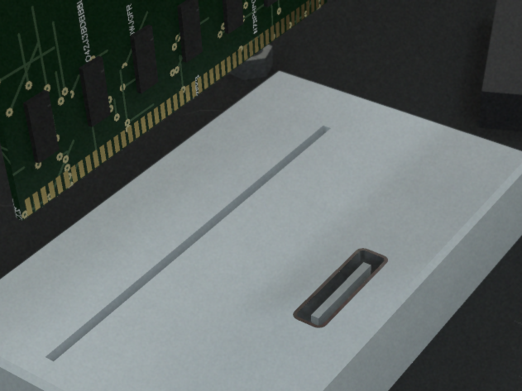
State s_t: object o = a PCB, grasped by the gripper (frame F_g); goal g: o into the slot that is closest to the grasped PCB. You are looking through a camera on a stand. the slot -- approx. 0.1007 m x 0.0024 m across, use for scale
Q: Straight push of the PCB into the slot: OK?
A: Yes. It's lined up and straight, so guide it straight in.
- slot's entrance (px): [204, 229]
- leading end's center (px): [191, 97]
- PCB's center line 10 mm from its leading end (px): [187, 54]
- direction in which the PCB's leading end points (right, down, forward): [0.02, 0.78, 0.63]
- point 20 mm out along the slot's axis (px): [197, 156]
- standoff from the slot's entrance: 34.9 mm
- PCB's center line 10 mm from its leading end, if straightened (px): [187, 54]
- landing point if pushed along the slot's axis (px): [204, 229]
